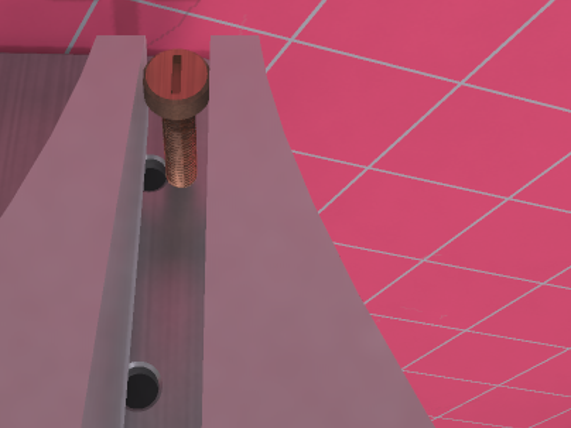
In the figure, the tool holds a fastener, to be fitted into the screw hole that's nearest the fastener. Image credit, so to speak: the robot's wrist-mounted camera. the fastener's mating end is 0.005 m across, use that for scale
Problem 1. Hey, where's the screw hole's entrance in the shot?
(149, 173)
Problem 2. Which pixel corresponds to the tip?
(181, 174)
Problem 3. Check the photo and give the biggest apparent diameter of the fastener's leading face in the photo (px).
31 px
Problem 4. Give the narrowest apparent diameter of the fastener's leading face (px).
27 px
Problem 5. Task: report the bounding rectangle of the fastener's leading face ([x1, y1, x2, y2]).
[166, 161, 197, 188]
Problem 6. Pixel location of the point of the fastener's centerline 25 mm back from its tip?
(176, 79)
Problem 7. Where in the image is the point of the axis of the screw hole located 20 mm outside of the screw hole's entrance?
(147, 106)
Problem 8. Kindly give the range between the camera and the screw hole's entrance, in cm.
16.7 cm
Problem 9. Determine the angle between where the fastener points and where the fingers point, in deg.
71 deg
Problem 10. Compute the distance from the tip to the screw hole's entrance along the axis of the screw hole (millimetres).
2.8 mm
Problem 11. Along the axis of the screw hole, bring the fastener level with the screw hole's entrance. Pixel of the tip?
(181, 183)
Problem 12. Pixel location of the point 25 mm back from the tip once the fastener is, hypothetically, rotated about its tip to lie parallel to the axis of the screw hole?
(183, 86)
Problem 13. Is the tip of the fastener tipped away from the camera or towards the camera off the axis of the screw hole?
Towards
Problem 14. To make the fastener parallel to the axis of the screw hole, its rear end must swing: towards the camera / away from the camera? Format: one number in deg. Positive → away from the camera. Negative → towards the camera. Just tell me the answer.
-3
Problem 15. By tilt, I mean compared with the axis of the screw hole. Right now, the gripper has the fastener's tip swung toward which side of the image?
Right
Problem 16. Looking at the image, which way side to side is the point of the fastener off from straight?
Right
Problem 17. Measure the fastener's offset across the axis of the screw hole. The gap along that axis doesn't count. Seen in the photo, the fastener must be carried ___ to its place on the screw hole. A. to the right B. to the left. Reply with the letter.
B
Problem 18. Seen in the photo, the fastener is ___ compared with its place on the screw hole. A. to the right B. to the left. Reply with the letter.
A
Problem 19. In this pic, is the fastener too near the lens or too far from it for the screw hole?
Too near
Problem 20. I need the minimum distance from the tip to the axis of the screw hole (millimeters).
5.4 mm
